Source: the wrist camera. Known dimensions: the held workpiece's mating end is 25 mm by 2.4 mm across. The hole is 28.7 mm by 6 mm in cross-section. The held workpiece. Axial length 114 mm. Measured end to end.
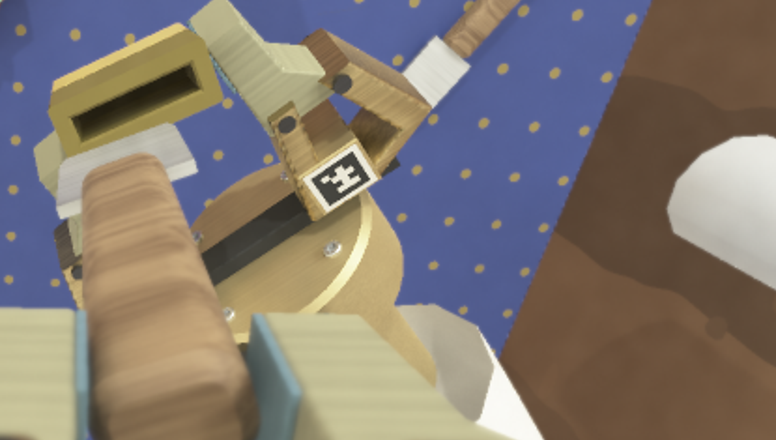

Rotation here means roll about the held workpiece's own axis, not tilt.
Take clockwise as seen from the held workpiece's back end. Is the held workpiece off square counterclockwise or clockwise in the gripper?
counterclockwise
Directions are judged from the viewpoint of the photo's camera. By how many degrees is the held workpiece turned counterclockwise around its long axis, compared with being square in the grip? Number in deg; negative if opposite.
20
